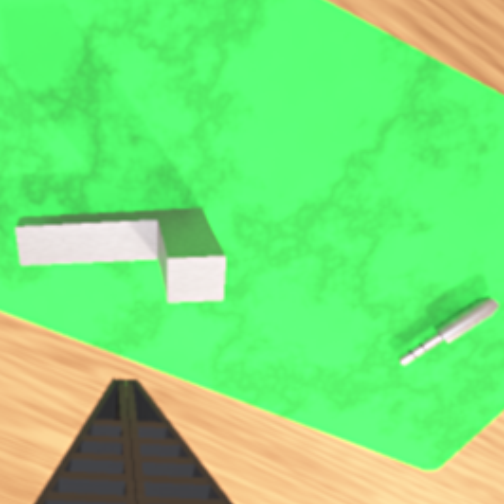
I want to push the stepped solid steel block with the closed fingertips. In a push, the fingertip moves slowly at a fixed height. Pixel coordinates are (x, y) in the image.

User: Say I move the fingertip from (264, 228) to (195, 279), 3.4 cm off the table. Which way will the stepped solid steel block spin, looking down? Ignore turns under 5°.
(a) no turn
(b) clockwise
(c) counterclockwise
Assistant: b
